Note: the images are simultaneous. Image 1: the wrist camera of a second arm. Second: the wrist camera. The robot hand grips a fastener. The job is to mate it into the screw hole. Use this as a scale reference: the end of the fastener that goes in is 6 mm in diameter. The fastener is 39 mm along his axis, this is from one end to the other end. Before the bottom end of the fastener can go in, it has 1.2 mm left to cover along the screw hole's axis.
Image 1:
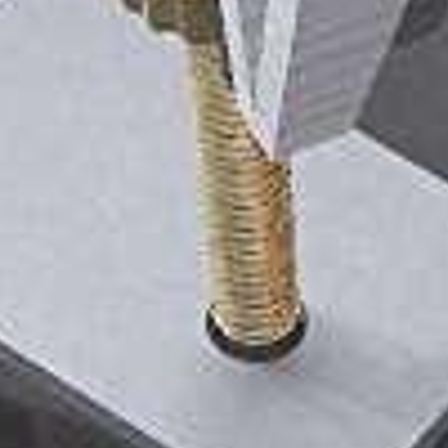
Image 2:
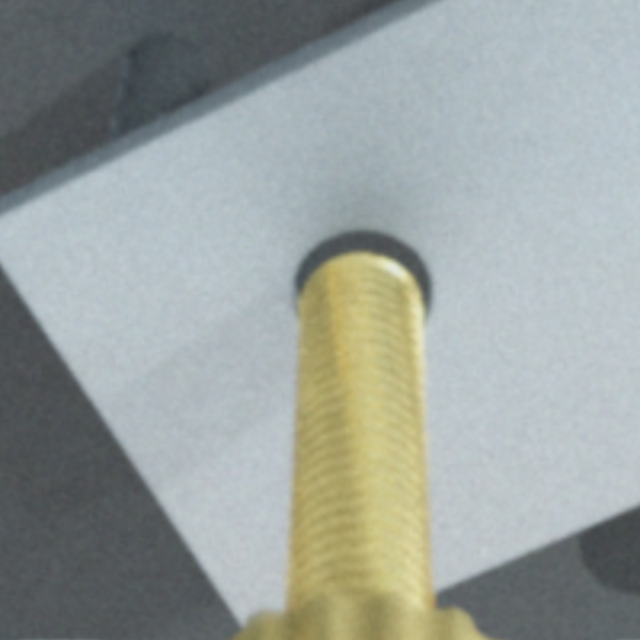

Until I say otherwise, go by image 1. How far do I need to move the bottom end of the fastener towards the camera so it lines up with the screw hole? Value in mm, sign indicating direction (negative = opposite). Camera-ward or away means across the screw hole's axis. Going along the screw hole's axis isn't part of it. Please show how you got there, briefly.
Image 1: tip at (256, 311), screw hole at (257, 321)
Image 2: tip at (360, 306), screw hole at (362, 294)
Let g be the gap along the axis, d the offset away from image 1's camera, and s the offset to the right in image 1
s ≈ 0.0 mm
In image 1 it looks 0.7 mm out along the axis: 0.6 g + 0.8 d = 0.7
In image 2 it looks -0.1 mm across the axis (right is positive): 0.94 d - 0.35 s = -0.1
Solving: g = 1.3 mm, d = -0.1 mm
Answer: -0.1
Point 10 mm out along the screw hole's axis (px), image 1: (249, 228)
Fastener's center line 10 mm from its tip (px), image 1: (249, 217)
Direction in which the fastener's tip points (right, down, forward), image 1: [0.00, 0.48, 0.88]
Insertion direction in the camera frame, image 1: [0.00, 0.49, 0.87]
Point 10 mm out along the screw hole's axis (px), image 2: (362, 397)
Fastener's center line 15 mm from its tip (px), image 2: (359, 469)
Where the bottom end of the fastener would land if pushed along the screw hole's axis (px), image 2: (360, 294)
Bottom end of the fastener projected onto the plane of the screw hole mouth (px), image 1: (257, 322)
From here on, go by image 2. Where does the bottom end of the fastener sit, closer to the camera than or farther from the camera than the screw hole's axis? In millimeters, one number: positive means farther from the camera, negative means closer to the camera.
0.0
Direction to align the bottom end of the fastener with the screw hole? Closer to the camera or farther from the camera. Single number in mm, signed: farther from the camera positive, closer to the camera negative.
0.0
